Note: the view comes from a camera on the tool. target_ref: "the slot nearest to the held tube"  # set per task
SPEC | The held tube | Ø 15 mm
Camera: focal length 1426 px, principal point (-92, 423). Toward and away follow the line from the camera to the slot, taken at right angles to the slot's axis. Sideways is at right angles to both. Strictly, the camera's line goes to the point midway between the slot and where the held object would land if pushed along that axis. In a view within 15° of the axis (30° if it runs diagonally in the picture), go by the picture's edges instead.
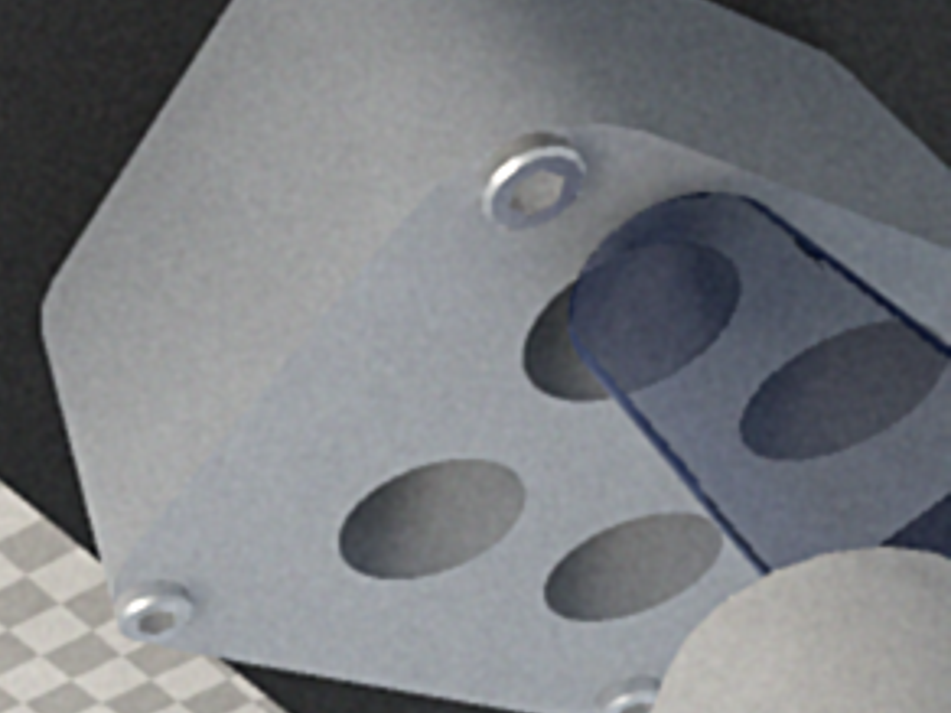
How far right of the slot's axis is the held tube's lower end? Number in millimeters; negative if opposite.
+3.7
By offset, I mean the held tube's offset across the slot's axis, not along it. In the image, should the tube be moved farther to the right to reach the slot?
No
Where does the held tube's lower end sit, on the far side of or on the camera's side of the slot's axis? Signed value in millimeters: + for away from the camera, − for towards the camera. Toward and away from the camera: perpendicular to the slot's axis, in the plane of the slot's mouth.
-6.2
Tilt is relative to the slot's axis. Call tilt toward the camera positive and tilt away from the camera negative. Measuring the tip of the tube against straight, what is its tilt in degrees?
-15°
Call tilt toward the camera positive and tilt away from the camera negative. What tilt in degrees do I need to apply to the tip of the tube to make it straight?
+15°
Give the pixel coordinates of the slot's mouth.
(630, 326)
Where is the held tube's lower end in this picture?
(674, 288)
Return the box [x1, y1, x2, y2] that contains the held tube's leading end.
[573, 196, 778, 374]
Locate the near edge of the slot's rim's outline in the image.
(588, 270)
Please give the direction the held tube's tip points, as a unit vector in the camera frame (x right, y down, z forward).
[0.00, -0.52, 0.85]
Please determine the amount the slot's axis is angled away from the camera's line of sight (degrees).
53
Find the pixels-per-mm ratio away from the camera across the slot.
8.5
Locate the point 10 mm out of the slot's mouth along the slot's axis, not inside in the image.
(696, 423)
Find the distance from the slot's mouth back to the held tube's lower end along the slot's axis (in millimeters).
3.9
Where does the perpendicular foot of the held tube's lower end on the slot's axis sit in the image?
(655, 363)
